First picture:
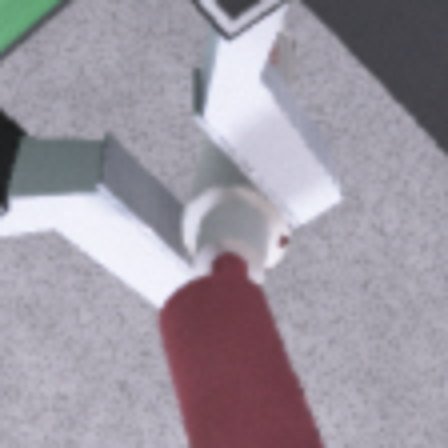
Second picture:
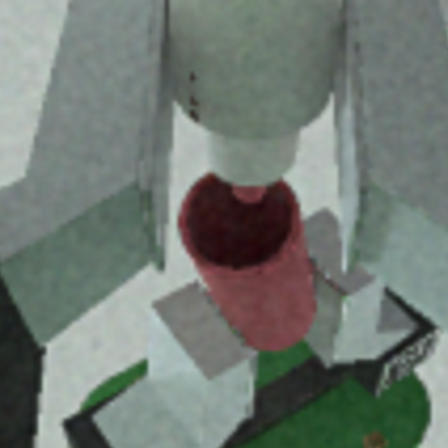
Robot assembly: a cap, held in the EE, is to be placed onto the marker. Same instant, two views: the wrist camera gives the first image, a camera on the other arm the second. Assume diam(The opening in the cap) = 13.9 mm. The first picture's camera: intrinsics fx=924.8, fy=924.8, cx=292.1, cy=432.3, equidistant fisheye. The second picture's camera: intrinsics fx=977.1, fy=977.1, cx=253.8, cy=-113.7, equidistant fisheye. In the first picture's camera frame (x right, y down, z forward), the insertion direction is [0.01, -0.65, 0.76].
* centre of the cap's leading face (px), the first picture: [212, 313]
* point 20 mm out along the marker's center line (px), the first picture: [214, 376]
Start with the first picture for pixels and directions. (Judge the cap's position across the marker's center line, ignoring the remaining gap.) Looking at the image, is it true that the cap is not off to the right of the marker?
Yes
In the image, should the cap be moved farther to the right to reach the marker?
Yes
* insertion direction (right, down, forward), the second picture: [0.02, -0.84, -0.55]
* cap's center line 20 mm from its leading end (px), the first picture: [245, 417]
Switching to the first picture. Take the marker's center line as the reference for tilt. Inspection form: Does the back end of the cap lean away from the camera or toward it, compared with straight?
The back end leans 9° away from the camera.
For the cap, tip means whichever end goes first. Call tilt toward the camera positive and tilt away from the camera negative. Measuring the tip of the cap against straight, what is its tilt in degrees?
+9°
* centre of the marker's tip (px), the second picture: [249, 191]
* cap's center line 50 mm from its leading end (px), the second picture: [269, 304]
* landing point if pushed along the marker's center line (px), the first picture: [215, 295]
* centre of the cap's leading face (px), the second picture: [239, 219]
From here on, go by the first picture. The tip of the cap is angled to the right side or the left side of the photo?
It is angled to the left side.
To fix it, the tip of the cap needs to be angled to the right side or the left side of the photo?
It needs to be angled to the right side.
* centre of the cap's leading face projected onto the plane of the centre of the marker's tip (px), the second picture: [239, 196]
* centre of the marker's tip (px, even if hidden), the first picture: [225, 295]
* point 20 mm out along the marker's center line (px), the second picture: [246, 277]
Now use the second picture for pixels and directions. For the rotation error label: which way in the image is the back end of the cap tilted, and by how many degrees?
Right, 6°
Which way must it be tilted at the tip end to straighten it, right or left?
right
